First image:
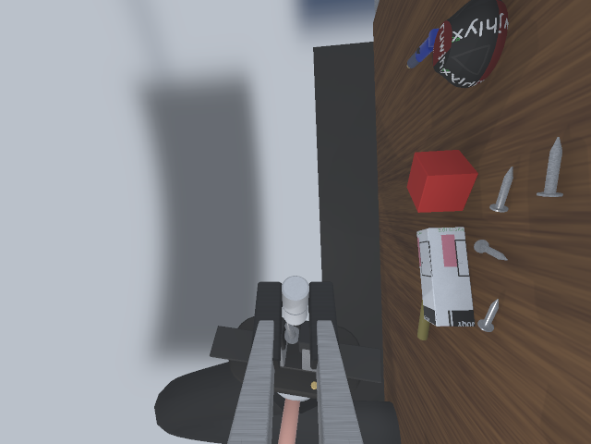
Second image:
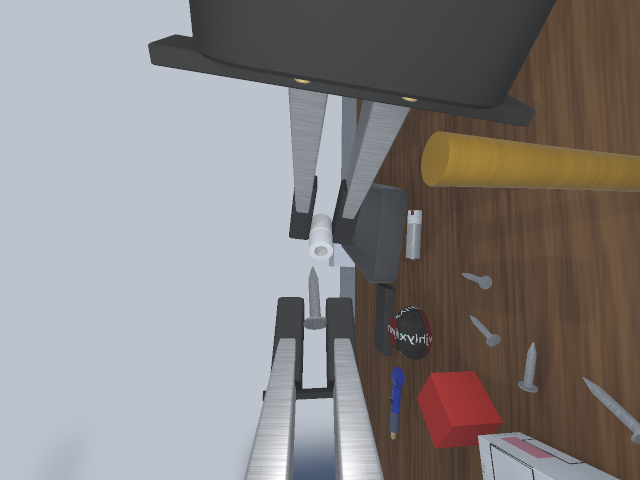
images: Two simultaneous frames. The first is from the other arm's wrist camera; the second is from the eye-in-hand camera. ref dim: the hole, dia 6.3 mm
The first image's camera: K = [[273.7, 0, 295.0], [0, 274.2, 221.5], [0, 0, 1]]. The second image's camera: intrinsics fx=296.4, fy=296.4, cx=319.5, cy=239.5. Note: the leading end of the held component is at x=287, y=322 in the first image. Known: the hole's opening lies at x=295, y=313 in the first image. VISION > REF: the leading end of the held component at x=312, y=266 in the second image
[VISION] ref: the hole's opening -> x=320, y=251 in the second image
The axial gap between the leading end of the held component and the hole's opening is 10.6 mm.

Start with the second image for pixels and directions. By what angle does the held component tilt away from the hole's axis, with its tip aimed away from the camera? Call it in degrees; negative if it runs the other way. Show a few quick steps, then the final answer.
If it were straight, the held component would be seen about 44° from end-on
It's seen about 54° from end-on
Its back end leans 54 - 44 = 10° further from the camera, so its tip points nearer to the camera
Final answer: -10

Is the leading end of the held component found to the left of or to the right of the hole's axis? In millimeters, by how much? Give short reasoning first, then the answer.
Tip at x=312, y=266, hole at x=320, y=251
Gap along the axis ≈ 10.6 mm
Pushed straight in, it lands at x=312, y=250
Its miss has a component of 8.0 px to the left
Scale that way ≈ 2.12 px/mm
Offset = 8.0 / 2.12 = 3.8 mm
Final answer: left, 3.8 mm

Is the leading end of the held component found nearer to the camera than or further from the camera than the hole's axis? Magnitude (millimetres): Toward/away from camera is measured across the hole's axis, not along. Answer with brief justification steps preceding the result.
The second image: tip at x=312, y=266, hole at x=320, y=251
The first image: tip at x=287, y=322, hole at x=295, y=313
Let g be the gap along the axis, d the offset away from the second image's camera, and s the offset to the right in the second image
s ≈ -3.8 mm
In the second image it looks 6.8 mm out along the axis: 0.66 g + 0.75 d + 0.02 s = 6.8
In the first image it looks 4.3 mm out along the axis: 0.43 g - 0.89 d + 0.12 s = 4.3
Solving: g = 10.6 mm, d = -0.2 mm
Final answer: nearer, 0.2 mm

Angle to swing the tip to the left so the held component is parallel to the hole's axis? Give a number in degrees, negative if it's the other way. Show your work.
Tip at x=312, y=266
20 mm back along its center line: x=314, y=307
If it were straight, that would be at x=311, y=302
The difference has a component of 2.9 px to the right
At about 2.53 px/mm, that's 2.9 / 2.53 = 1.1 mm
Its back end leans asin(1.1 / 20) = 3° that way, so its tip points to the left
Final answer: -3
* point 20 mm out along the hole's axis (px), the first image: x=295, y=330
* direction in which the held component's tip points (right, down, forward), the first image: [-0.08, -0.57, -0.82]
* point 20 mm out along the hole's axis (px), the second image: x=321, y=282
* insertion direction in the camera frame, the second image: [0.00, -0.63, 0.78]
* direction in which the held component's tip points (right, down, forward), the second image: [-0.06, -0.75, 0.66]
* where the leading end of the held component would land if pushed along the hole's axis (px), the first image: x=287, y=312

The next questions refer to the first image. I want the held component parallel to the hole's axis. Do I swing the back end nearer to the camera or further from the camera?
nearer
